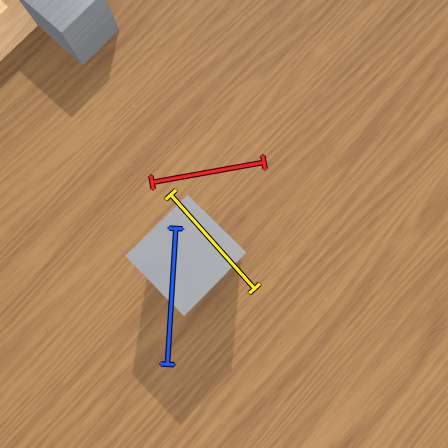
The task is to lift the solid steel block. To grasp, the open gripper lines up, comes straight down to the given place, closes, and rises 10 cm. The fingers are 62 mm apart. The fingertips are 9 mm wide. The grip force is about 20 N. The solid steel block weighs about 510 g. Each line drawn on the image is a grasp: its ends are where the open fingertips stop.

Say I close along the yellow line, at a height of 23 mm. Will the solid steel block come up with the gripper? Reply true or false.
true
